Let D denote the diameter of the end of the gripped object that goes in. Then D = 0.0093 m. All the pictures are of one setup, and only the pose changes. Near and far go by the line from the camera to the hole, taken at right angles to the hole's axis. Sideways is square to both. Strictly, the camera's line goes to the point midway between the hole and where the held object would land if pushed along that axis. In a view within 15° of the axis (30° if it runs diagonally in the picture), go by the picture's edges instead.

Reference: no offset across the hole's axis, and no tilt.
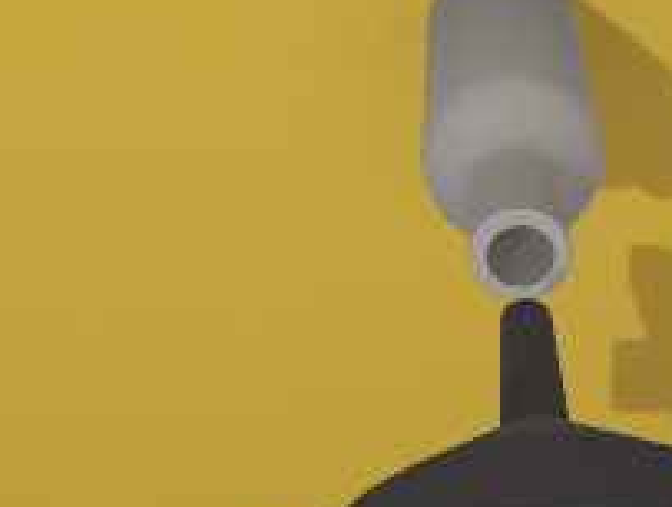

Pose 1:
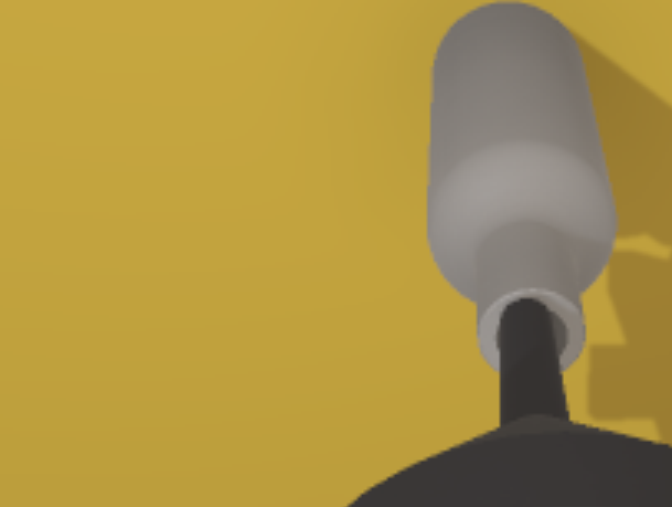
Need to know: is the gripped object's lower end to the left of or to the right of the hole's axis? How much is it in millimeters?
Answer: 0.6 mm left
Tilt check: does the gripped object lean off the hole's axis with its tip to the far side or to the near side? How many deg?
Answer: 0°
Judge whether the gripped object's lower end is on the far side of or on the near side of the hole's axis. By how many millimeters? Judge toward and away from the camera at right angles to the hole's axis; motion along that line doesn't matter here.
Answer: 4.8 mm to the near side
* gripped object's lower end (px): (526, 320)
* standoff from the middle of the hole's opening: 2.7 mm

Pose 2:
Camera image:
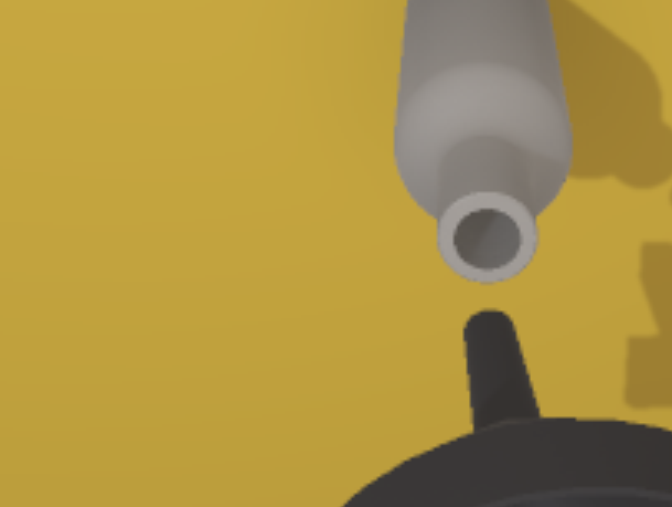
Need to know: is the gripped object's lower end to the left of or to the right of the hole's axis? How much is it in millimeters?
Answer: 0.3 mm left
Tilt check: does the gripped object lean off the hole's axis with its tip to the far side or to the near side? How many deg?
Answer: 2° to the far side
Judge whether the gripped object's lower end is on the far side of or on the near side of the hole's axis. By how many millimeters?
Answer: 1.6 mm to the far side
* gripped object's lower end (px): (489, 332)
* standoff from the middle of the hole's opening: 24.3 mm

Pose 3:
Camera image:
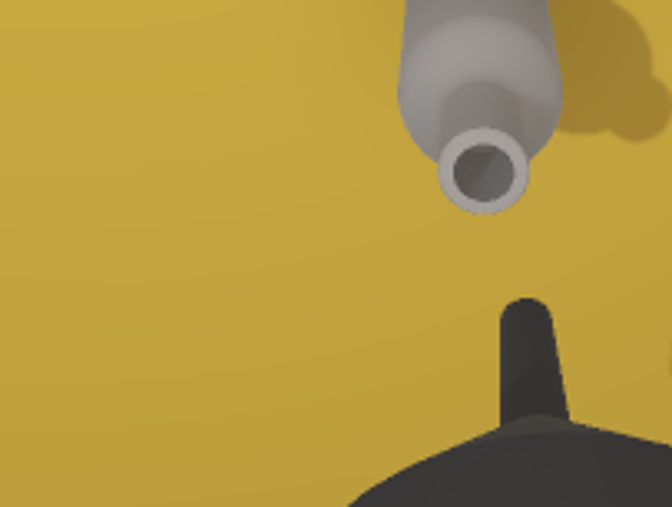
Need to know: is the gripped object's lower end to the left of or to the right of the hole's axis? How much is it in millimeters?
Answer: 5.2 mm right
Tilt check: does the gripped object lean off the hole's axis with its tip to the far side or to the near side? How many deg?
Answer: 0°
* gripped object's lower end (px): (526, 320)
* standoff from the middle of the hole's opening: 48.1 mm

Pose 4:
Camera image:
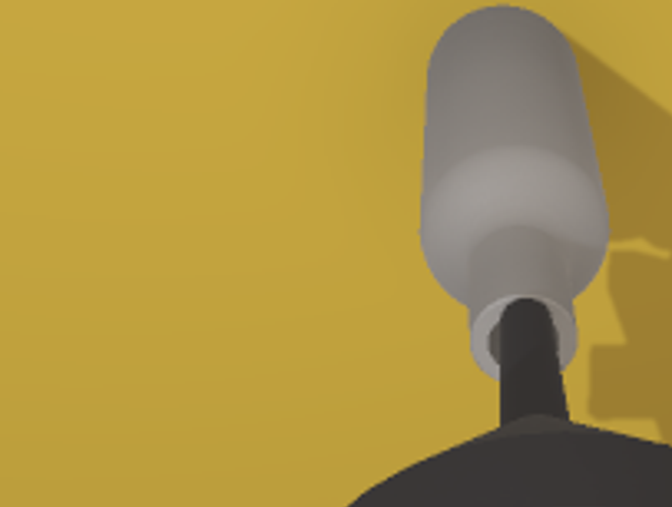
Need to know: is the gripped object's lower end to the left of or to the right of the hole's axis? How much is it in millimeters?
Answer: 0.6 mm right
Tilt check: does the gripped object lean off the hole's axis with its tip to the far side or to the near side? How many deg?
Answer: 0°
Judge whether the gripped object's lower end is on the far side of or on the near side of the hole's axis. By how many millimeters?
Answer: 5.4 mm to the near side
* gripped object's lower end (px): (526, 320)
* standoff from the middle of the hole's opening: 2.4 mm

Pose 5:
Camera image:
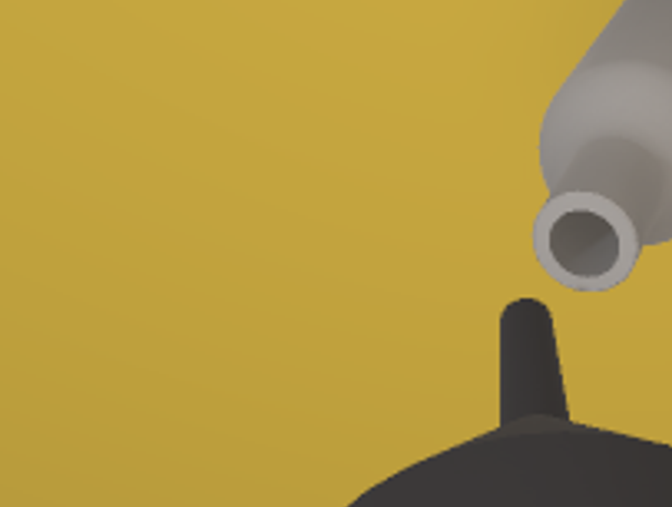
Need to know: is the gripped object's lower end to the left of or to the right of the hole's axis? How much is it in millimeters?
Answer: 2.1 mm left
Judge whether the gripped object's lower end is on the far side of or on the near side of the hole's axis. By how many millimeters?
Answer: 8.3 mm to the far side
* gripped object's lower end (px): (526, 320)
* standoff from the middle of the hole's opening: 12.4 mm

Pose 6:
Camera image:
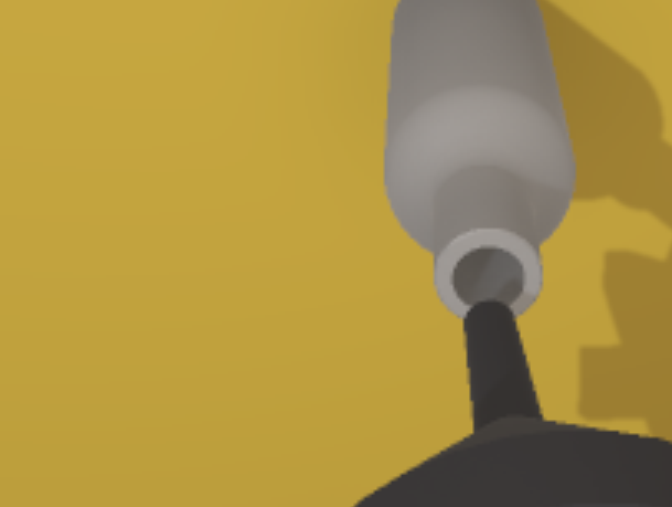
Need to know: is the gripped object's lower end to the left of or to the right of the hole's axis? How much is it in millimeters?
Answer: 0.4 mm left
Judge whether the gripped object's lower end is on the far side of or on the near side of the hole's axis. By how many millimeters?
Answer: 2.4 mm to the far side
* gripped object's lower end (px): (489, 322)
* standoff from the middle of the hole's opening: 7.9 mm

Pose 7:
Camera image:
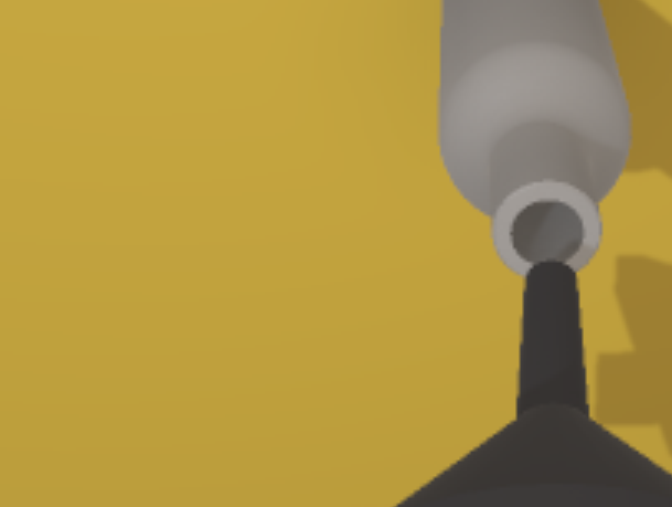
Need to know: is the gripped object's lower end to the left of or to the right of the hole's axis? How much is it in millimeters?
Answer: 0.3 mm left
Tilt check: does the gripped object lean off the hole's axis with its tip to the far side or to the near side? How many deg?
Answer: 8° to the near side
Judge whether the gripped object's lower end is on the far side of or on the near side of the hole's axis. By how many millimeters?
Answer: 1.6 mm to the far side
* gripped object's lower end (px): (551, 282)
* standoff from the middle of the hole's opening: 10.9 mm
